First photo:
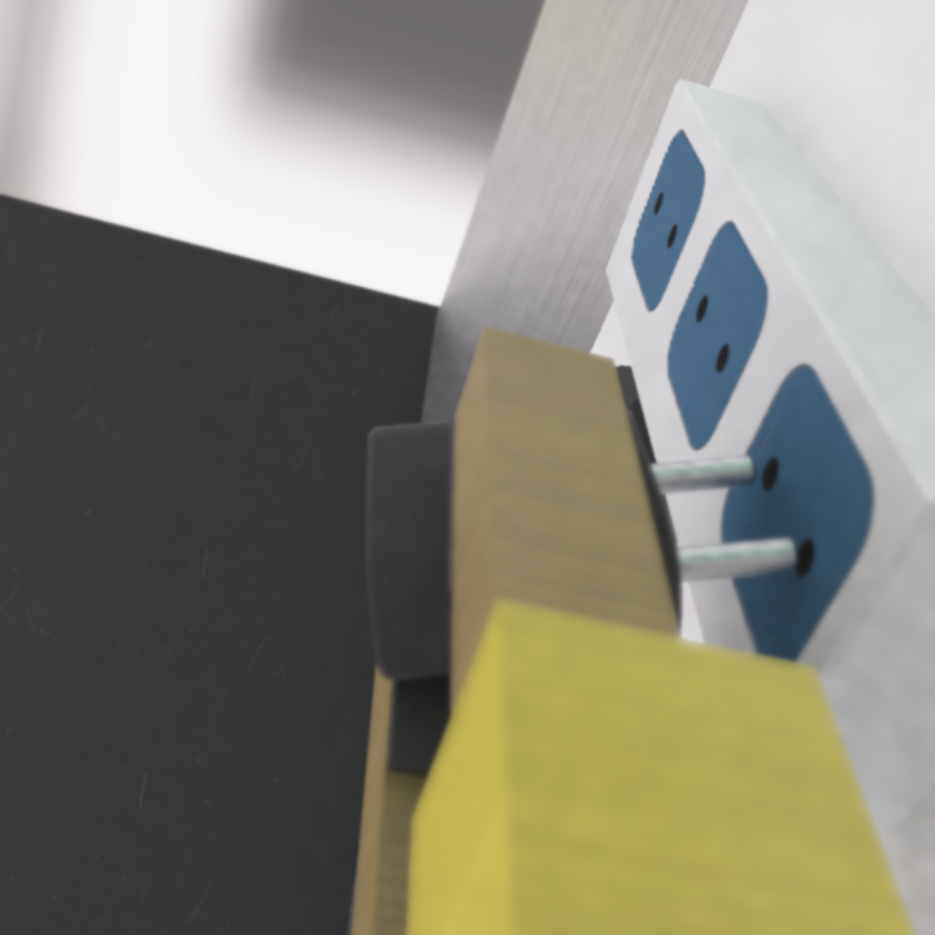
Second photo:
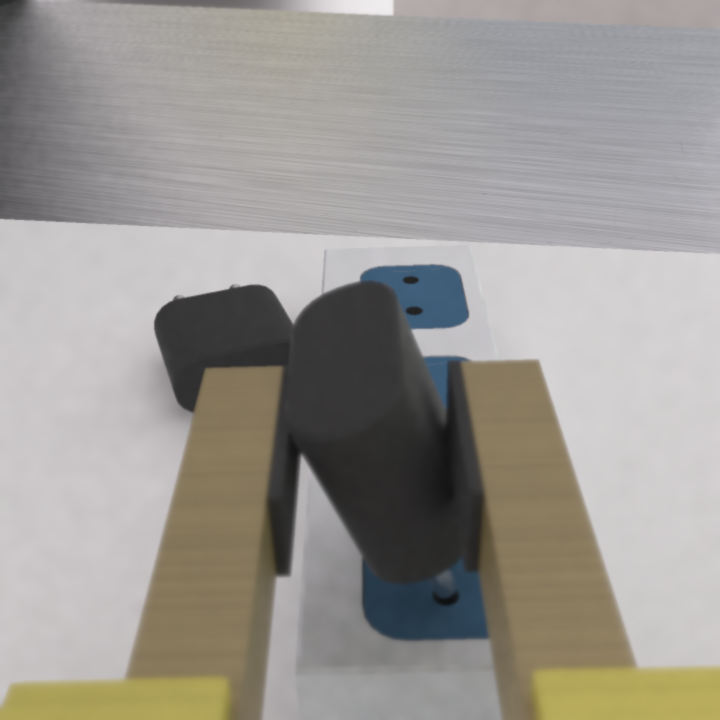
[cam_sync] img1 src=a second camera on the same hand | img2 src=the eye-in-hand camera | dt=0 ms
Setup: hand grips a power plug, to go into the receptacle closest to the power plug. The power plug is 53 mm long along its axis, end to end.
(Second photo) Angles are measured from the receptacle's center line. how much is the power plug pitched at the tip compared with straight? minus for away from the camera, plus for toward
-6°

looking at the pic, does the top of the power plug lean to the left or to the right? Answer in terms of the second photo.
left

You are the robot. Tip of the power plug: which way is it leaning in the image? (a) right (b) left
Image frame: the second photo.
a
